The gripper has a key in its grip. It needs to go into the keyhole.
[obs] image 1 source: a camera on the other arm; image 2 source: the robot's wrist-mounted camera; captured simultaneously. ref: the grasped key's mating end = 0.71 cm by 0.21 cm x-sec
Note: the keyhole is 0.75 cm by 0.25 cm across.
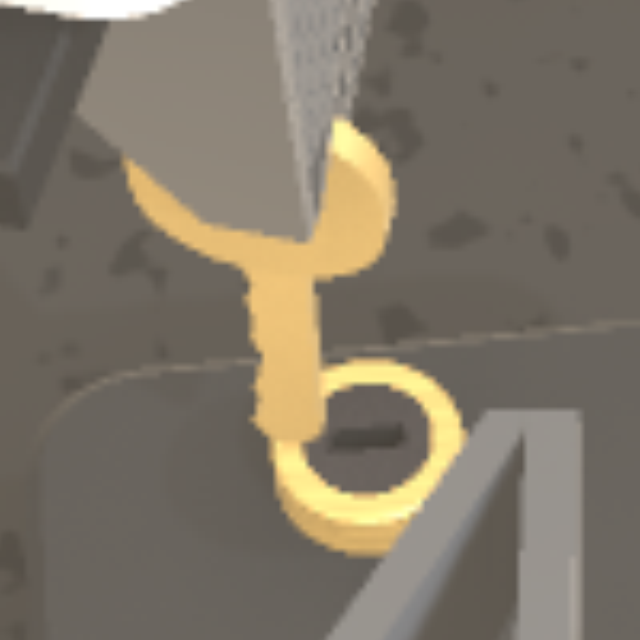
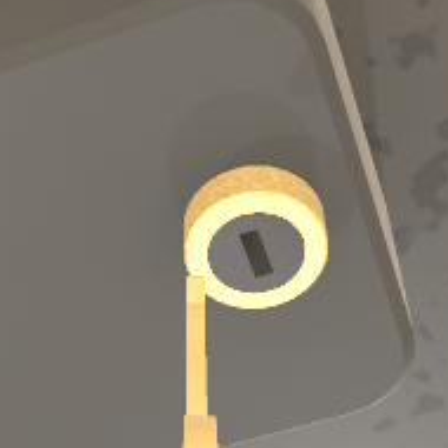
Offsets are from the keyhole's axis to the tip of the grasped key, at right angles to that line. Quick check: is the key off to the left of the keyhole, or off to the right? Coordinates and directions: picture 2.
It's off to the left.
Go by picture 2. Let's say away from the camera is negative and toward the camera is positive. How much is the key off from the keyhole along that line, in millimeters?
+5.6 mm
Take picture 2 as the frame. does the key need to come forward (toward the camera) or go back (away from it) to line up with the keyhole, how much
back, 5.6 mm
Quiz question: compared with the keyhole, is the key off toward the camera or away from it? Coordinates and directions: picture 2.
Toward it
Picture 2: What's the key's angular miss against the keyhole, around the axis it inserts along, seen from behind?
20 degrees clockwise
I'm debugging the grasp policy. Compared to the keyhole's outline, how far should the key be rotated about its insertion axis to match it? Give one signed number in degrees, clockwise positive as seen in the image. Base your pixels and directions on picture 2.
-20°
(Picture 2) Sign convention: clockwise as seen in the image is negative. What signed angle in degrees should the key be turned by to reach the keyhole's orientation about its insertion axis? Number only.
20
